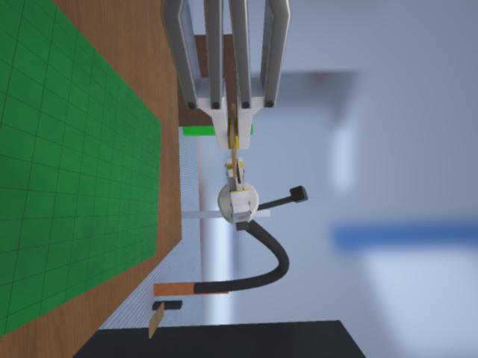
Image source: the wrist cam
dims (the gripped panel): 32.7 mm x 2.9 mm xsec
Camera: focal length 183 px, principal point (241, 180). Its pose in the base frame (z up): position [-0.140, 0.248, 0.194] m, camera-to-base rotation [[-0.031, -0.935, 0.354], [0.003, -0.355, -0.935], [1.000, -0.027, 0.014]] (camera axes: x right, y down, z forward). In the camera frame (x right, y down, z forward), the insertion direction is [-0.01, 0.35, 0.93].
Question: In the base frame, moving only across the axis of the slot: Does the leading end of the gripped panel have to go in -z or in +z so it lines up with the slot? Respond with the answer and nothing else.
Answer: +z
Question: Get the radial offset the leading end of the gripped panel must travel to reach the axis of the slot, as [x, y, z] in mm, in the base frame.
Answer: [4.4, 0.0, 2.4]
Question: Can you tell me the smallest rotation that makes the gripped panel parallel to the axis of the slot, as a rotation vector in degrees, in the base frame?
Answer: [0, 0, 6]
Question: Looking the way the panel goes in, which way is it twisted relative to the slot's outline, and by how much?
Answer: Clockwise, 9°
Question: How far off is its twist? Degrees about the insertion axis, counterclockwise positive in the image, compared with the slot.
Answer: -9
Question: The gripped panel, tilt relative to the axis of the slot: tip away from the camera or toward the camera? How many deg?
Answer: 6° toward
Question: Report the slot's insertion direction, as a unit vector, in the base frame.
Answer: [0.00, -1.00, 0.00]
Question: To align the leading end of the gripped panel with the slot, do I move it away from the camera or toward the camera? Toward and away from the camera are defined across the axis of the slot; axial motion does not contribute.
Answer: Away
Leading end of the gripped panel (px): (235, 165)
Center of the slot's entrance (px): (237, 170)
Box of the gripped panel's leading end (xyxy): [233, 152, 236, 178]
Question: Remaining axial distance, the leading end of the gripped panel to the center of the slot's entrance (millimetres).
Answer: Unclear from this far: roughly 15 to 39 mm. A closer look would help.
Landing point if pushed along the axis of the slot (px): (235, 174)
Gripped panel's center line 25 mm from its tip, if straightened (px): (234, 154)
